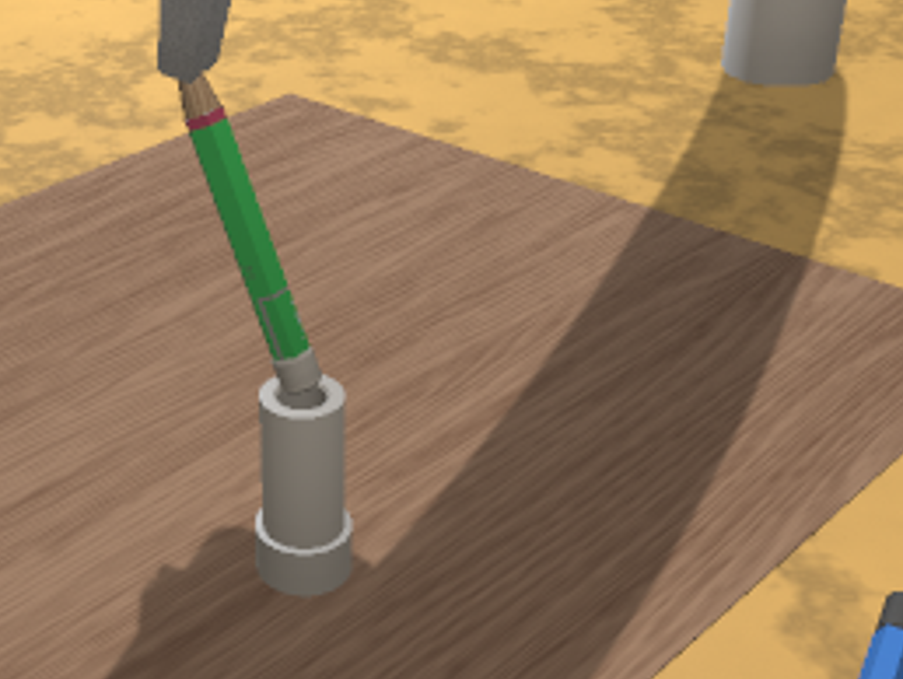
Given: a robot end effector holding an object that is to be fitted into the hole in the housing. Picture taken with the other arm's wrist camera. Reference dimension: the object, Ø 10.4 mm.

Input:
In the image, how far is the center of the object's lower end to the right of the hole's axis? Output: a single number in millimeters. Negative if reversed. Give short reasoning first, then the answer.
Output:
Lower end at [303, 385], hole at [301, 394]
Gap along the axis ≈ 2.6 mm
Pushed straight in, it lands at [303, 394]
Its miss has a component of 1.3 px to the right
Scale that way ≈ 4.16 px/mm
Offset = 1.3 / 4.16 = 0.3 mm
=> 0.3
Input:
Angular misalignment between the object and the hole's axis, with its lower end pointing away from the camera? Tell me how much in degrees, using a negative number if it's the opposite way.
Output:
-9
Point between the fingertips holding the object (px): [186, 71]
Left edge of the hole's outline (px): [277, 394]
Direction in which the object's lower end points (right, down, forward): [0.35, 0.89, 0.28]
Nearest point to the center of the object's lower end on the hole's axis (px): [301, 385]
